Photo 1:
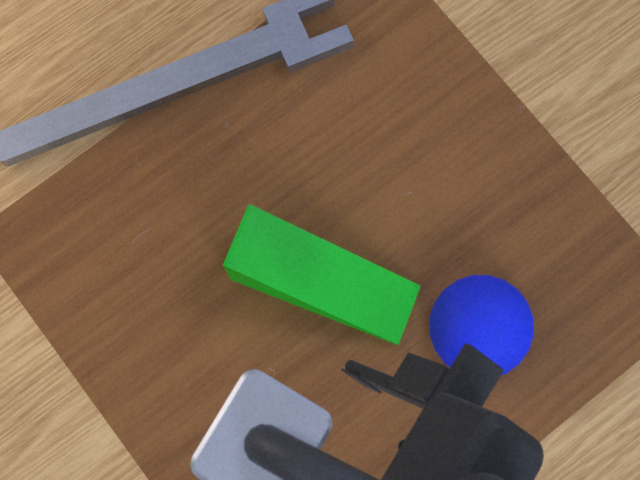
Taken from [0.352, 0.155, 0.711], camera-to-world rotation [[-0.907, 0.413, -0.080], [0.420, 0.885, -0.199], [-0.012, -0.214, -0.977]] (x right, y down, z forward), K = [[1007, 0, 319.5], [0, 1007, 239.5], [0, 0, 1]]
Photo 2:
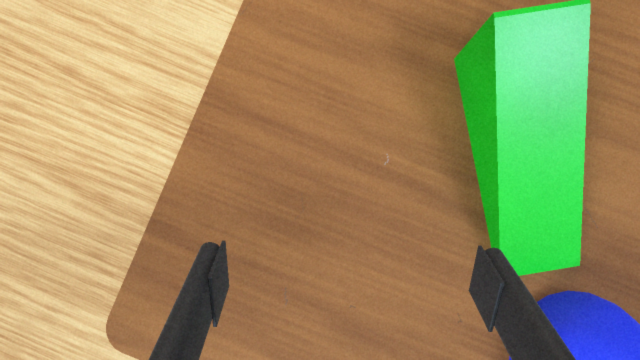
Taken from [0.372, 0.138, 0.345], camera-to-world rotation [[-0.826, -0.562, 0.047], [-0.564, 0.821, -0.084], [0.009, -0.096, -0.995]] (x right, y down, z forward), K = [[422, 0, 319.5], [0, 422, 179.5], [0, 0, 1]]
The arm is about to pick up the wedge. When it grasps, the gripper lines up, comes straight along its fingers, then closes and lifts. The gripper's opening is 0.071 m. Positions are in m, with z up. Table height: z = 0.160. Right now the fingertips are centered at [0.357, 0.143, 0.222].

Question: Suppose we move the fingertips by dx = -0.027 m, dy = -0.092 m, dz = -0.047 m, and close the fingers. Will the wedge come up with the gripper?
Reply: Yes.

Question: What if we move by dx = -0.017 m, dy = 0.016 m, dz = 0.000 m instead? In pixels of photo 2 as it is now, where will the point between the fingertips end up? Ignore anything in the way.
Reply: [369, 346]

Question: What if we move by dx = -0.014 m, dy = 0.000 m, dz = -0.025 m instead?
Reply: [378, 281]
